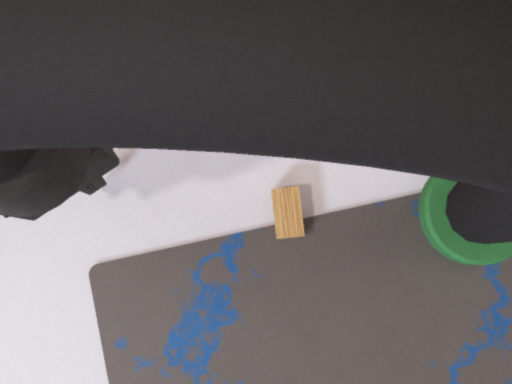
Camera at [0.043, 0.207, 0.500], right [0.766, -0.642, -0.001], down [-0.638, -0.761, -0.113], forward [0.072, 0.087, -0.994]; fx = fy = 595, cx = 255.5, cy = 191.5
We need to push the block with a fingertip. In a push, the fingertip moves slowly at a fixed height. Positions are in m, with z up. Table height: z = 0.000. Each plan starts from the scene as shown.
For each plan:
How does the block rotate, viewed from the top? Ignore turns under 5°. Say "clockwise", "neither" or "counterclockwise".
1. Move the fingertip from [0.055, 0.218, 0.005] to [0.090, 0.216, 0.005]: counterclockwise
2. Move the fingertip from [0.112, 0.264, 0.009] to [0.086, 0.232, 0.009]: counterclockwise
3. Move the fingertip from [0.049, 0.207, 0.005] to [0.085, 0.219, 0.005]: counterclockwise
